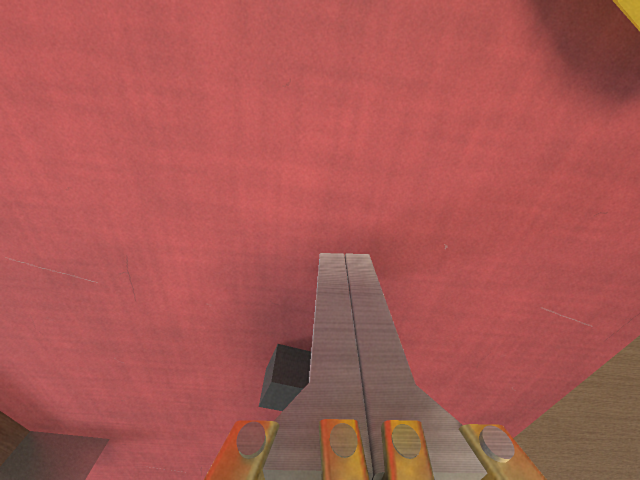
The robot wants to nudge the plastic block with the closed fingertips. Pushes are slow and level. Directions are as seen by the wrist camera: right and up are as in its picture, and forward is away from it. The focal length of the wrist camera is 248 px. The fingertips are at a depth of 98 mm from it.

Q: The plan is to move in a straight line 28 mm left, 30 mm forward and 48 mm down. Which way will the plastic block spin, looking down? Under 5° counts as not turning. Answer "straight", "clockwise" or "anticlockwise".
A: anticlockwise

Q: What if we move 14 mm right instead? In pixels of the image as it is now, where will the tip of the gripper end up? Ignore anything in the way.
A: [377, 278]

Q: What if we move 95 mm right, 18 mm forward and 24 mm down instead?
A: [542, 324]

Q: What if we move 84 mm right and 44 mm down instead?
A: [556, 391]
